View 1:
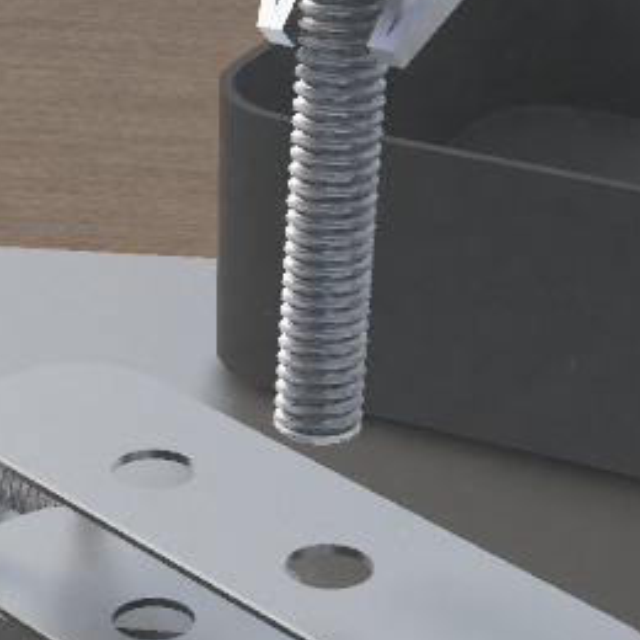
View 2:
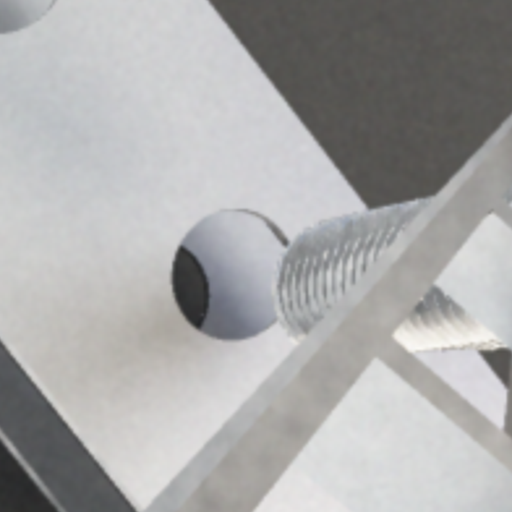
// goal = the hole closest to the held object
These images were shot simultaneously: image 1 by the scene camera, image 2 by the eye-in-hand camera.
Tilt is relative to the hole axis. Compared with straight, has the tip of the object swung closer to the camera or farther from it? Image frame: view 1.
closer

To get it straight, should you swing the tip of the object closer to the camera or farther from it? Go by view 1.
farther

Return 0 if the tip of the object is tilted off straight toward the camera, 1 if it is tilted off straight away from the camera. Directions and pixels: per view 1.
0

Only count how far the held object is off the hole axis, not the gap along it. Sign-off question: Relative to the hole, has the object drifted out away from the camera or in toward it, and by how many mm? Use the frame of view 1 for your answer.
Out away from the camera, 2.9 mm

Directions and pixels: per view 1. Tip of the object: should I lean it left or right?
Right.

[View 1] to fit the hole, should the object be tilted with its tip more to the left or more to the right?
right

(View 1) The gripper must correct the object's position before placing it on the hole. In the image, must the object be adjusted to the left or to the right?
To the right

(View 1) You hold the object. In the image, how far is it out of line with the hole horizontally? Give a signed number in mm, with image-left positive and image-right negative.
+2.2 mm
